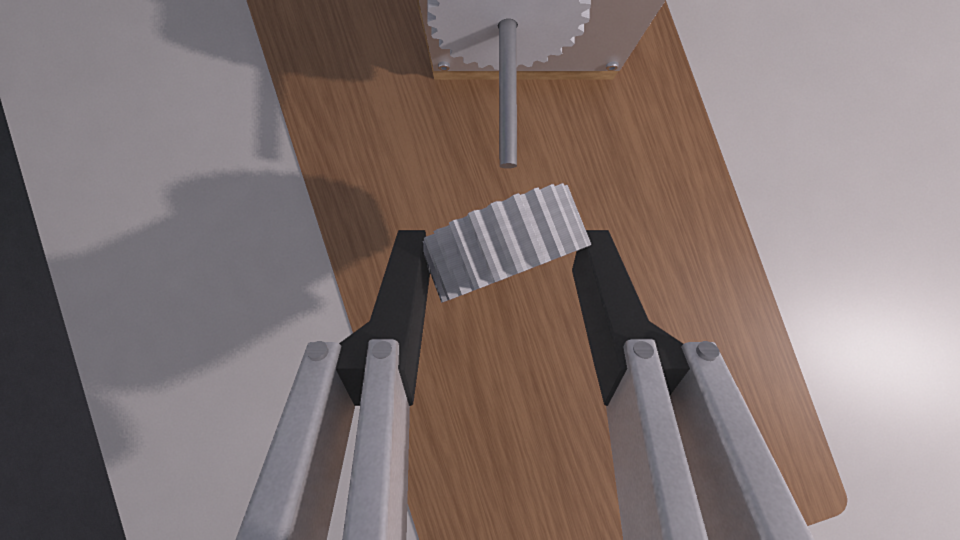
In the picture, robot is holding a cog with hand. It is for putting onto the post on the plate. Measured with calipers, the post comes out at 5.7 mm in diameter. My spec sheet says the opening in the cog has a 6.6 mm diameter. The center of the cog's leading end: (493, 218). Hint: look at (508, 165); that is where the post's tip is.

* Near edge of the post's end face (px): (508, 163)
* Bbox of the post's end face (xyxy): [499, 163, 516, 168]
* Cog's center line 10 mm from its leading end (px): (504, 246)
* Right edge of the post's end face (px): (516, 165)
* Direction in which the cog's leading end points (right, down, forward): [-0.36, -0.93, 0.04]
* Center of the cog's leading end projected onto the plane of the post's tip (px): (493, 170)
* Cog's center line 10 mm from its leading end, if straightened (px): (493, 248)

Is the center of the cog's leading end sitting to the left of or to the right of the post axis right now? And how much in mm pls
4.9 mm left

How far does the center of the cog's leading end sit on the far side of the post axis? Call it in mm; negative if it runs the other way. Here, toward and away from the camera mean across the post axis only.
4.9

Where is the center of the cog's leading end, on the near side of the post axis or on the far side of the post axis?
Far side

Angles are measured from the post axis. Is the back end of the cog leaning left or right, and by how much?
Right, 21°

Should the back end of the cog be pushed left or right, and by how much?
Left, 21°
